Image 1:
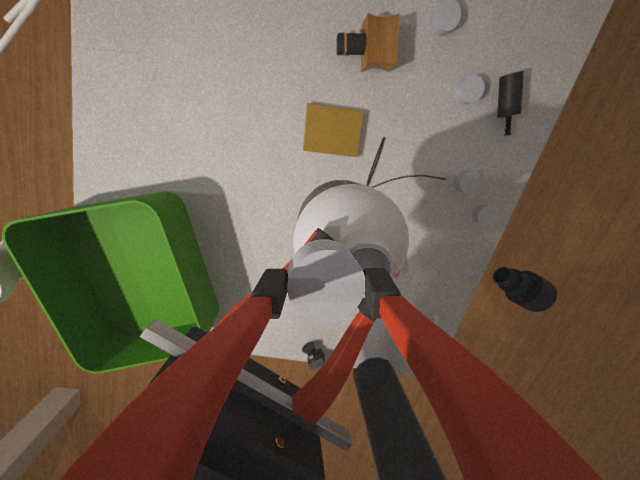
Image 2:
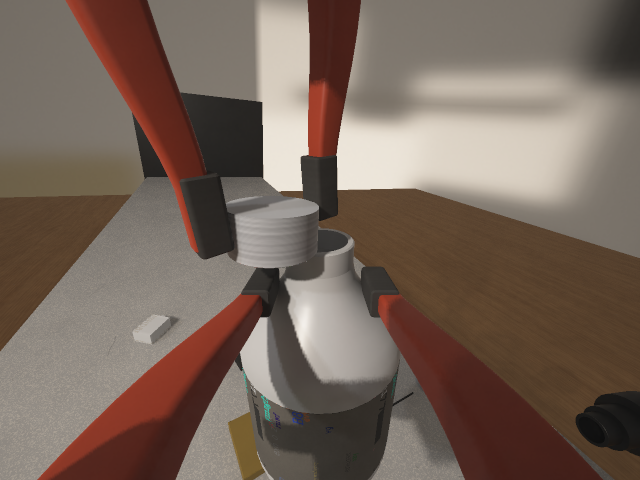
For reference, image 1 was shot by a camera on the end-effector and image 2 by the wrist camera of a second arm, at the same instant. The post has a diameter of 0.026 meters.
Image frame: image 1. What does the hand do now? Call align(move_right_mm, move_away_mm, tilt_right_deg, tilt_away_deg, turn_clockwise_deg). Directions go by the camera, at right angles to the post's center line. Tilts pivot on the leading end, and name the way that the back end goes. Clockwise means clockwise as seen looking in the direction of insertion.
align(18.0, 6.7, -4, -1, 0)
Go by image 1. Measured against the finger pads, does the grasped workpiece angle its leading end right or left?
Left
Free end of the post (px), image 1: [366, 271]
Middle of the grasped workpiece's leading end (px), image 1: [322, 272]
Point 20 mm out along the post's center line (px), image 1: [378, 292]
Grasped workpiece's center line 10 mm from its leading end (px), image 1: [325, 282]
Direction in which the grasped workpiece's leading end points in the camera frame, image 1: [-0.10, -0.26, 0.96]
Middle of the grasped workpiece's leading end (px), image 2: [273, 248]
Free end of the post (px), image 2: [319, 239]
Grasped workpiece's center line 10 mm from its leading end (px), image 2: [272, 219]
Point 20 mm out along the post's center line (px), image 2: [319, 186]
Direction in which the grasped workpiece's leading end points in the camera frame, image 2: [-0.05, 0.93, 0.35]
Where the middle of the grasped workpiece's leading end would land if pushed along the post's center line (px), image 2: [273, 253]
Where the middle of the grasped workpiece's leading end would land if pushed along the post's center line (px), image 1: [322, 270]
